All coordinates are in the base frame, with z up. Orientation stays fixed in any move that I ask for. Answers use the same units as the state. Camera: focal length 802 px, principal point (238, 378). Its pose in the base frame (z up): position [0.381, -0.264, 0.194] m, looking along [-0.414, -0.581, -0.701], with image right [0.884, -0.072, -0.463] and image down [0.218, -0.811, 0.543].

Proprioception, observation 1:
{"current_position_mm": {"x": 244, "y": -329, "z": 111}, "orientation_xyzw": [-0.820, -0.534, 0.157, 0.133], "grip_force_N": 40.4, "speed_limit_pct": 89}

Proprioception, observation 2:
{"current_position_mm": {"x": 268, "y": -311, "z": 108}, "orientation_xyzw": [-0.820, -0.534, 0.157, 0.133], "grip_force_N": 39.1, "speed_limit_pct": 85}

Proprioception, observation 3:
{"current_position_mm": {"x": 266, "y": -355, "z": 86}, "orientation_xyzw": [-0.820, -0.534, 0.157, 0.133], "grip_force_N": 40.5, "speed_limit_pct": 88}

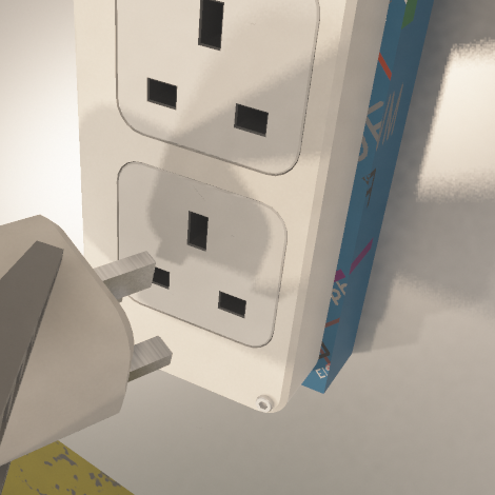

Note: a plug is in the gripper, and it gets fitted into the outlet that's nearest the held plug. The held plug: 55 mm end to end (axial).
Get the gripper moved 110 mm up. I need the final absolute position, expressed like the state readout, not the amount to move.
{"x": 266, "y": -355, "z": 196}

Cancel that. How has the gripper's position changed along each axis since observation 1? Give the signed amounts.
{"x": 22, "y": -26, "z": -25}

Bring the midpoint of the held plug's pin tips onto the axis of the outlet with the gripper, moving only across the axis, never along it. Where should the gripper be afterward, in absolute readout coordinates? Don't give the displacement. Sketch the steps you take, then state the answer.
Now at {"x": 266, "y": -355, "z": 86}
Move by {"x": 4, "y": 1, "z": 0}
x: 266 + 4 = 270
y: -355 + 1 = -354
z: 86 + 0 = 86
Answer: {"x": 270, "y": -354, "z": 86}
